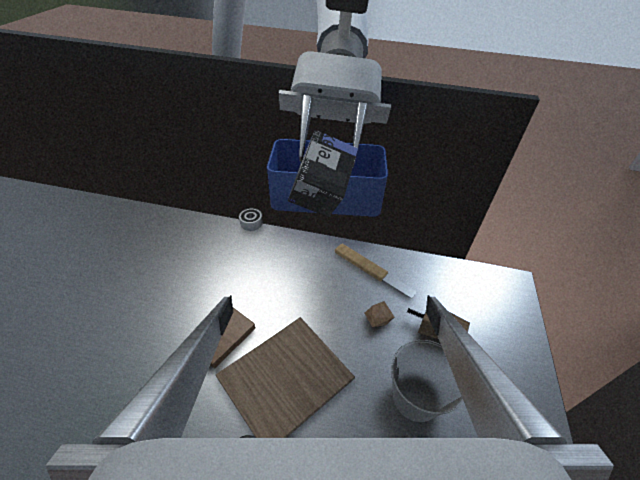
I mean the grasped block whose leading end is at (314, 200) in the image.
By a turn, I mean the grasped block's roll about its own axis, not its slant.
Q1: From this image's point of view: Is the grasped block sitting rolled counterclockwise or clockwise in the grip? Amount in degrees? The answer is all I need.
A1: 14.5 deg clockwise
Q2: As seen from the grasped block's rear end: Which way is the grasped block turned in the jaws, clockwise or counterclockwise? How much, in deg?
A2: 14.5 deg counterclockwise
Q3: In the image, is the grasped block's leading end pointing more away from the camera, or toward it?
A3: Toward
